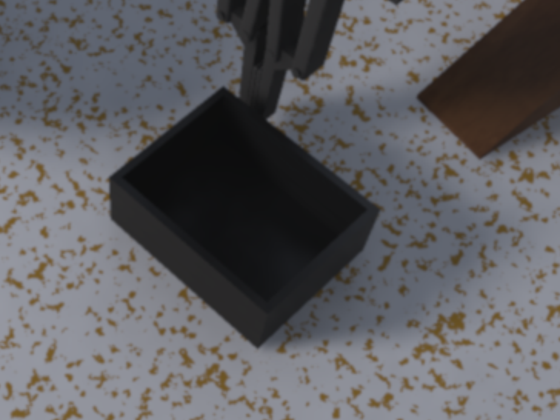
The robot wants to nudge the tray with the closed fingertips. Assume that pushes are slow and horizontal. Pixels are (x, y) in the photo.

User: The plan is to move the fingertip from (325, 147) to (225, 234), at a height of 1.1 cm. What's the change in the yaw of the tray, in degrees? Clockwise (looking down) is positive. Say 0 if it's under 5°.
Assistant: 0
